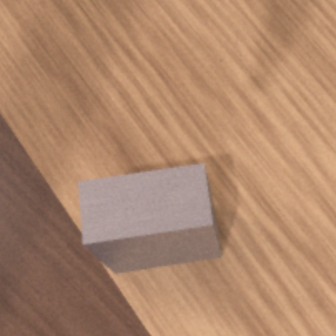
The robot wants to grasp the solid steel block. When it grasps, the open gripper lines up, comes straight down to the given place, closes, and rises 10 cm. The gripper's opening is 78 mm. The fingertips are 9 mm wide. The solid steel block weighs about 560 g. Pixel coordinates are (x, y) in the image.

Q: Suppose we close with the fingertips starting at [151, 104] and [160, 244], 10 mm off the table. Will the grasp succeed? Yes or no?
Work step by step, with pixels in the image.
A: Way in: a finger hits the solid steel block at [153, 217].
Answer: No
